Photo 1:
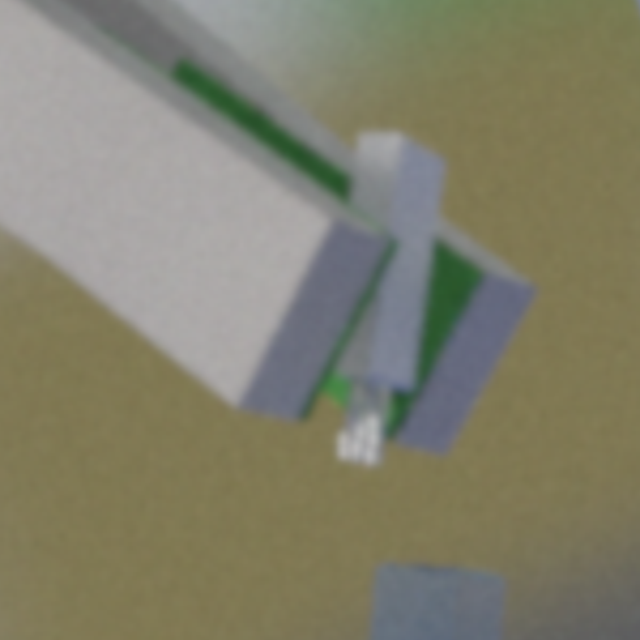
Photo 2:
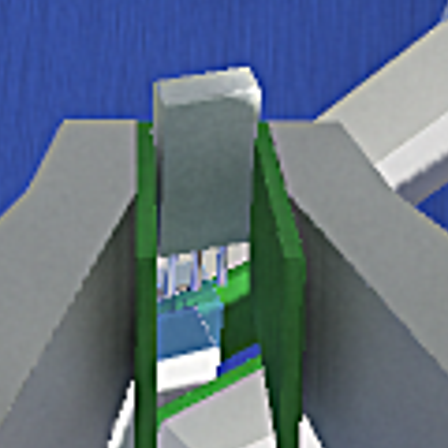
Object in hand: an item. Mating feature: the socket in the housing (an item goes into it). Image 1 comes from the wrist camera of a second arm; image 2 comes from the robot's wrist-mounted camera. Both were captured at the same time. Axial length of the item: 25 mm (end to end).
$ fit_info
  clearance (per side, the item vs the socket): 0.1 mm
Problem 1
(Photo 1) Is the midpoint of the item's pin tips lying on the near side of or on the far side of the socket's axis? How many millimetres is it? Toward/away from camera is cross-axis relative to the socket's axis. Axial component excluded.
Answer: Far side, 1.8 mm
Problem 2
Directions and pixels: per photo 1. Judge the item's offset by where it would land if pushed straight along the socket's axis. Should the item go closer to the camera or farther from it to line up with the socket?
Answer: Closer
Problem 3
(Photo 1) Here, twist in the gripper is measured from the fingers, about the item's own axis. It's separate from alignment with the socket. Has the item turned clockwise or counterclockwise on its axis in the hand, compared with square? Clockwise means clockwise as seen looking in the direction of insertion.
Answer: Counterclockwise
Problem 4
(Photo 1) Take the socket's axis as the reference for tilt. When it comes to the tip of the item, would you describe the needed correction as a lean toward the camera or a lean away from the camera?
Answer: Toward
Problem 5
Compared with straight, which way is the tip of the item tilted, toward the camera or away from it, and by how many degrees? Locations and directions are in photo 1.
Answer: Away from the camera, 2°
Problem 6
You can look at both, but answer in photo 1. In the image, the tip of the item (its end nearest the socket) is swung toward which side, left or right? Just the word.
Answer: left
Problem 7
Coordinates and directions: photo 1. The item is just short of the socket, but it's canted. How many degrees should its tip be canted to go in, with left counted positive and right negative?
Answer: -3°
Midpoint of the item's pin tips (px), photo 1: (360, 460)
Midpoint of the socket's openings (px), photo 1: (442, 569)
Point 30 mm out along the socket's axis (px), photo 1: (474, 182)
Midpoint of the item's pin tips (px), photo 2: (195, 287)
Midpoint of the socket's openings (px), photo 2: (157, 291)
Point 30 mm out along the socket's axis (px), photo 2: (171, 67)
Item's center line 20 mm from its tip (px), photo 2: (205, 125)
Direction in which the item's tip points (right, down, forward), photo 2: [-0.03, 0.77, 0.63]
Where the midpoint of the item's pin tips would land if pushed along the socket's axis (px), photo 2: (190, 342)
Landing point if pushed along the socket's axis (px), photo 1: (352, 563)
